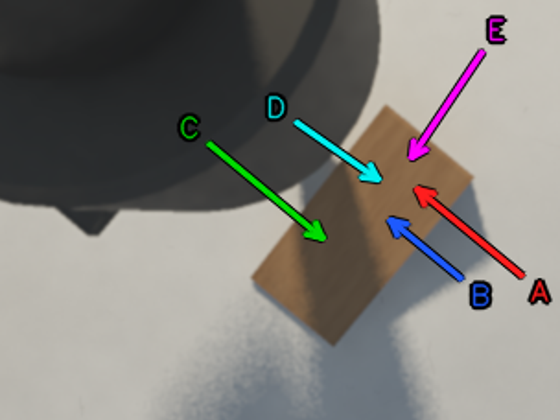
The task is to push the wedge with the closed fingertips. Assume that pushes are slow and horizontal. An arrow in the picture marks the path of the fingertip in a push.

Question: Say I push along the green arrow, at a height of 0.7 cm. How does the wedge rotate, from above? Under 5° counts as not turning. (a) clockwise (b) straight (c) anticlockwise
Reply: c
